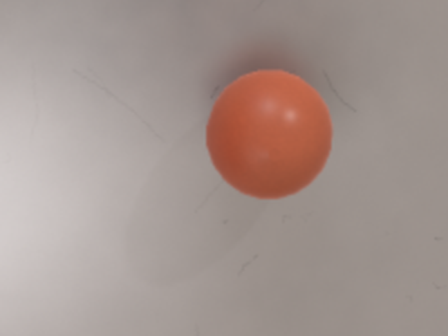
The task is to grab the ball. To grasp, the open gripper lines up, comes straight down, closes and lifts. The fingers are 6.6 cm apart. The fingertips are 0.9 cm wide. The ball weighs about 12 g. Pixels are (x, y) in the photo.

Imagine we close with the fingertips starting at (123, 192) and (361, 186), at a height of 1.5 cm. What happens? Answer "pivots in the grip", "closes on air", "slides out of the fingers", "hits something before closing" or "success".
slides out of the fingers
